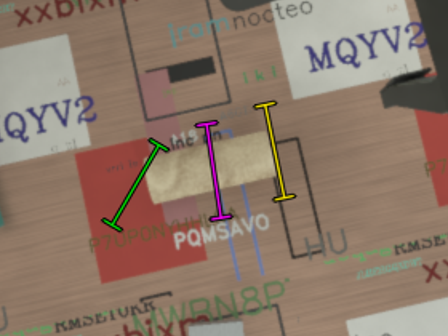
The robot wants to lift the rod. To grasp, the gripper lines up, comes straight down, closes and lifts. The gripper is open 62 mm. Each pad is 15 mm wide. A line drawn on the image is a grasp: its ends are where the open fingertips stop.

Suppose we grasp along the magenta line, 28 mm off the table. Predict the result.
It slips out of the fingers as they lift.
